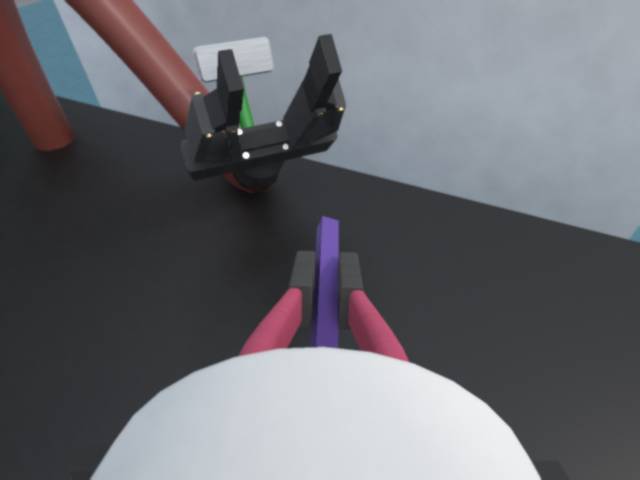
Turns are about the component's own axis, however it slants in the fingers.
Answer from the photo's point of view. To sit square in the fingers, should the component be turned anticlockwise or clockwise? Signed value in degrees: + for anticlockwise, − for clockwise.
19
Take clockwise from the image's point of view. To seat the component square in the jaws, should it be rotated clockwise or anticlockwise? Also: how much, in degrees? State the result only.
19° anticlockwise
